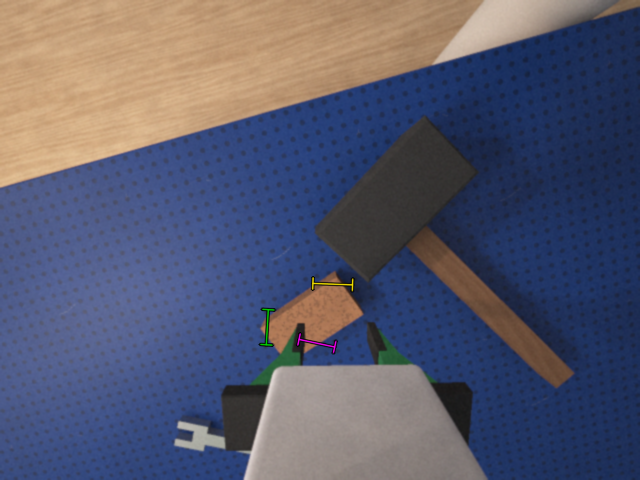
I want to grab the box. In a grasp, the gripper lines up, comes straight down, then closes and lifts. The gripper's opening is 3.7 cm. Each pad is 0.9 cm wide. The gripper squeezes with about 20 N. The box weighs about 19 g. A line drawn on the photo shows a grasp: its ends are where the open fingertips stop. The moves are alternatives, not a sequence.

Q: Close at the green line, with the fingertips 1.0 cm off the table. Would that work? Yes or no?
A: No

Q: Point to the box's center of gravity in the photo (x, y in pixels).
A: (312, 316)

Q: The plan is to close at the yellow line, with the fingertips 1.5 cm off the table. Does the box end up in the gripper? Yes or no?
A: No
